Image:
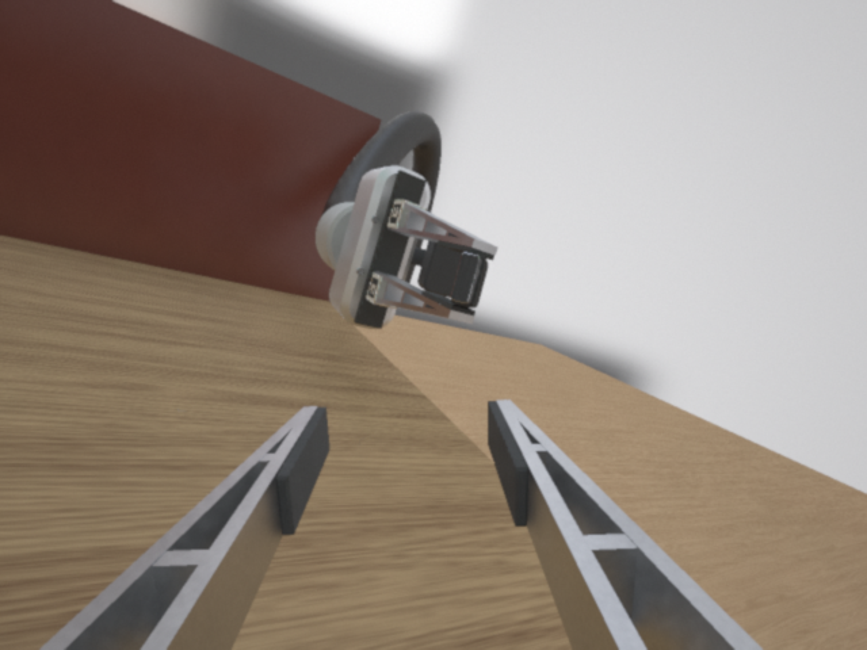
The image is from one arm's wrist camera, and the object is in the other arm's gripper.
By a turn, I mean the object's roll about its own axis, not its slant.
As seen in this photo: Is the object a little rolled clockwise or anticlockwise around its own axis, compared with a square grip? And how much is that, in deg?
anticlockwise, 4°

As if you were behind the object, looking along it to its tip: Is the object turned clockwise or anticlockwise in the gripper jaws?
clockwise

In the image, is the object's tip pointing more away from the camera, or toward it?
toward

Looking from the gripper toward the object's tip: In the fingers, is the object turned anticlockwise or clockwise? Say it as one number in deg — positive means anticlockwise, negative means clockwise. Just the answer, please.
-4
